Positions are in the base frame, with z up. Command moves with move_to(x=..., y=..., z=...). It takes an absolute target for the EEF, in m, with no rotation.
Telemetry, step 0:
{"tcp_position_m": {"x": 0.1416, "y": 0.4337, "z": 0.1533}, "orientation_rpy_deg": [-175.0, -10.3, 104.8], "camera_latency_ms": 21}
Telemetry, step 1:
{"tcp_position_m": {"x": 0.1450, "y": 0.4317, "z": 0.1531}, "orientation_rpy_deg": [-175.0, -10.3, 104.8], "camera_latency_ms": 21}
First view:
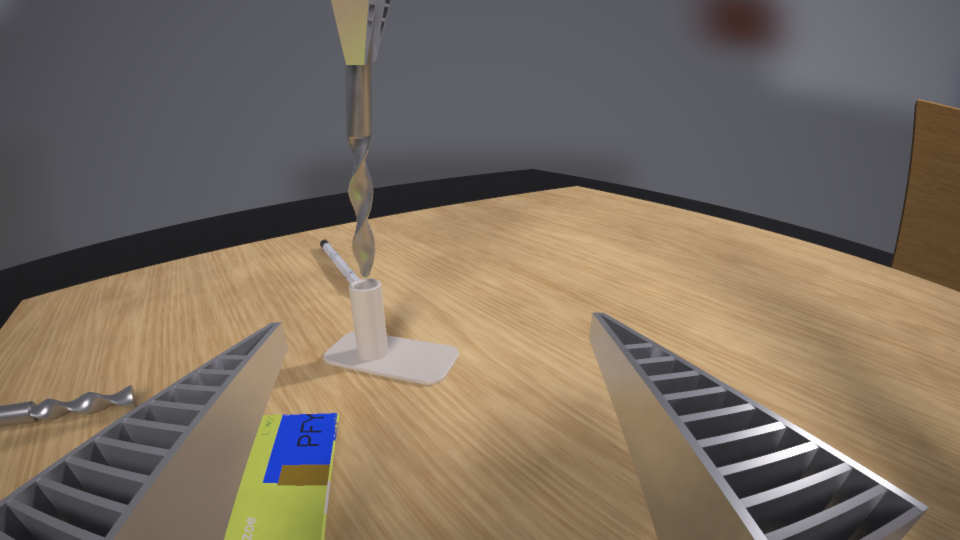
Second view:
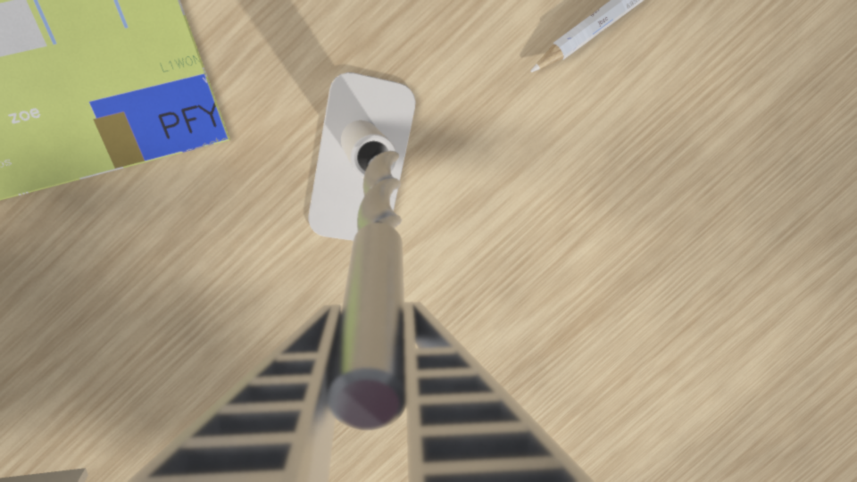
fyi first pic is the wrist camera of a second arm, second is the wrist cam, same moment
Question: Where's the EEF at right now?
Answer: {"x": 0.1450, "y": 0.4317, "z": 0.1531}
